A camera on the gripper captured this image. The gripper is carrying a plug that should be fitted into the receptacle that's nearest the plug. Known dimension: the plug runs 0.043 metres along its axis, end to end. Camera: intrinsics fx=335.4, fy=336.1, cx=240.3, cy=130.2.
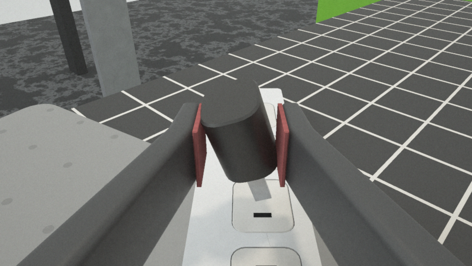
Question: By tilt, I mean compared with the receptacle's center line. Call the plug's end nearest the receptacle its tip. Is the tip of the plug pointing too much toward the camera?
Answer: No
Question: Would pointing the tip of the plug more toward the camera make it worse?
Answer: No
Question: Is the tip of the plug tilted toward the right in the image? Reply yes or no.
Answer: yes
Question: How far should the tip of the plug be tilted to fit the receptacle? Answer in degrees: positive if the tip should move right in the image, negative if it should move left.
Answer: -16°
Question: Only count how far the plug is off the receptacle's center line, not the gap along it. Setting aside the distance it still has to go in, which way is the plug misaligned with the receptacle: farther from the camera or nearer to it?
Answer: Nearer
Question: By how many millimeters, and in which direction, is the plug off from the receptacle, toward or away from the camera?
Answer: 1.5 mm toward the camera
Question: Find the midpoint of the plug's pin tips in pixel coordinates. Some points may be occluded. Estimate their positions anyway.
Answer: (262, 186)
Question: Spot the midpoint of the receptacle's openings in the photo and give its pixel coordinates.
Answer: (261, 203)
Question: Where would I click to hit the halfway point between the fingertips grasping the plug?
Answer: (240, 129)
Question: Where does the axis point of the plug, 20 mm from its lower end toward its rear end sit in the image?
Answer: (248, 150)
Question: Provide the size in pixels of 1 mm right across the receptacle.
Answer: 2.4
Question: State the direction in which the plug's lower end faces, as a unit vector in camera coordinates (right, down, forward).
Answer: [0.29, 0.75, 0.60]
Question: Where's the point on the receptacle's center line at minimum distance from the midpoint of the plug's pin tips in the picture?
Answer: (262, 183)
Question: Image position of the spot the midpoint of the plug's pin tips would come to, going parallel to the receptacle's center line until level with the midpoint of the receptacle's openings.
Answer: (261, 206)
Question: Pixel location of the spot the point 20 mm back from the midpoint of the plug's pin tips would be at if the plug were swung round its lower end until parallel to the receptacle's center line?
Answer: (264, 144)
